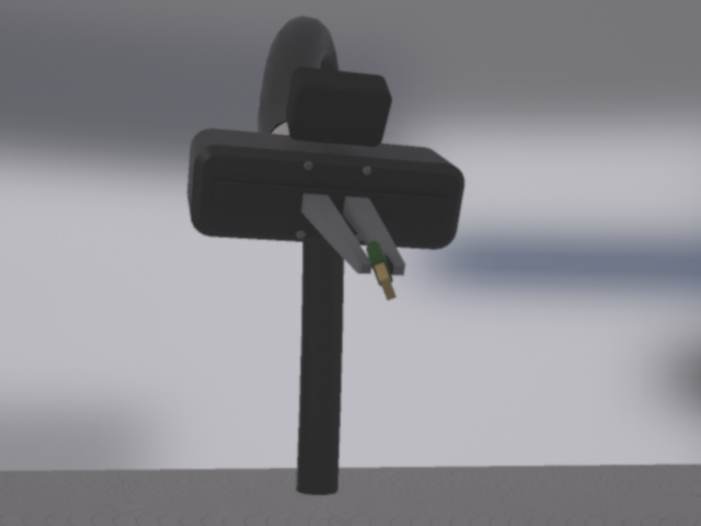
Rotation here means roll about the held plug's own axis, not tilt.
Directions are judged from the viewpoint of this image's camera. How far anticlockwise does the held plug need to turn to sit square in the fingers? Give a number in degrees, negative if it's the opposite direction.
-28
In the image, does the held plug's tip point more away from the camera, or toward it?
toward
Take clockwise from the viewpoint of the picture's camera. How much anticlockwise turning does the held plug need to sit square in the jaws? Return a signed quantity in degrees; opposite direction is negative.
-28
